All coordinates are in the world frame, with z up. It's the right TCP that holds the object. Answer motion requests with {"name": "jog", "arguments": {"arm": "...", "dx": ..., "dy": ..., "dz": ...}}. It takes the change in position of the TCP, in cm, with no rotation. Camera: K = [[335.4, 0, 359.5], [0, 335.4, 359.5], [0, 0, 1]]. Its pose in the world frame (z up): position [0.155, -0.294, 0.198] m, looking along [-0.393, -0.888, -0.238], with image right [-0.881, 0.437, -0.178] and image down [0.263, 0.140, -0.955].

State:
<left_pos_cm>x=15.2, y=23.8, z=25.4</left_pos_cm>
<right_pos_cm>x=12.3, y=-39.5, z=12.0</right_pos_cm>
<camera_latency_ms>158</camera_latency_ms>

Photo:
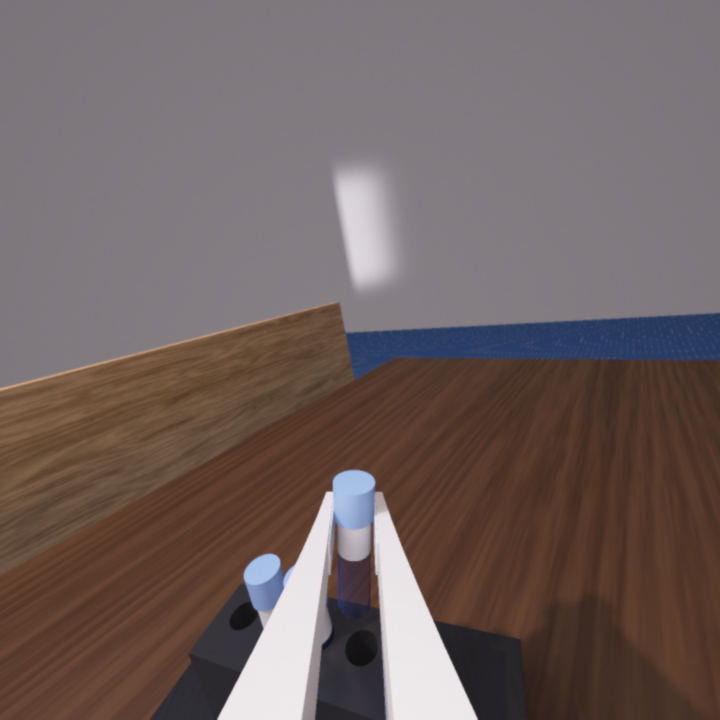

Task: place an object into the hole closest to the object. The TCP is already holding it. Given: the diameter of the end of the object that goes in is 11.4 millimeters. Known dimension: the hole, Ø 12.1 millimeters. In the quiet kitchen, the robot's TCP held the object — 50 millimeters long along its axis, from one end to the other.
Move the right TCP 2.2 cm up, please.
{"name": "jog", "arguments": {"arm": "right", "dx": 0.0, "dy": 0.0, "dz": 2.2}}

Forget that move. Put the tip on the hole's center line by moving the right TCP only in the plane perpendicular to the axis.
{"name": "jog", "arguments": {"arm": "right", "dx": 0.2, "dy": 0.3, "dz": 0.0}}

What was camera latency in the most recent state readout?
158 ms
